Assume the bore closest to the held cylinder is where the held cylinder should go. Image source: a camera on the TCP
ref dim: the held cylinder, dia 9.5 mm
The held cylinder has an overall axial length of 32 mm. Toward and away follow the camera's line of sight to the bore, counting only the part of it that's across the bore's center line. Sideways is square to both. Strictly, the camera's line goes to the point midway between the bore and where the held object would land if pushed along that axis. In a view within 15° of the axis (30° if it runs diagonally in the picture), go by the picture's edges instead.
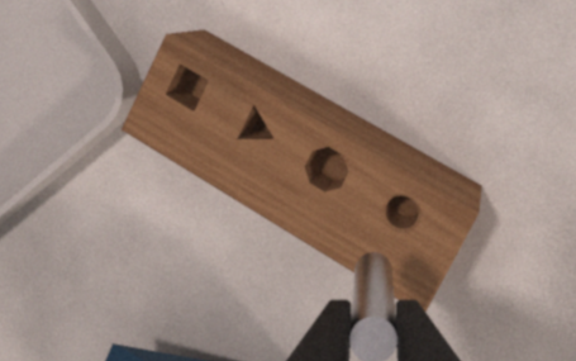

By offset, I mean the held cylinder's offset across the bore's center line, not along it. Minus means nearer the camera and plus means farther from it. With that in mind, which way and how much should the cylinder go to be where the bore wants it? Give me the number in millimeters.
-5.0 mm

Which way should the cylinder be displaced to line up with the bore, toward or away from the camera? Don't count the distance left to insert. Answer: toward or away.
toward

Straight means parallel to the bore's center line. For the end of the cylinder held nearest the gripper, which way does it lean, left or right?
right

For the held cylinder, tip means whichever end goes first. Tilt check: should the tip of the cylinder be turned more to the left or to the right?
right
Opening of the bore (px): (401,213)
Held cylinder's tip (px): (373,270)
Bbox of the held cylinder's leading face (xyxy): [354, 252, 392, 289]
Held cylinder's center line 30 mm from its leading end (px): (373,335)
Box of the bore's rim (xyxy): [384, 196, 417, 229]
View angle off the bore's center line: 21°
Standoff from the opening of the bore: 30.3 mm
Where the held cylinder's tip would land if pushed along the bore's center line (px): (393,227)
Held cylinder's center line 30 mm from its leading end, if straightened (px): (344,333)
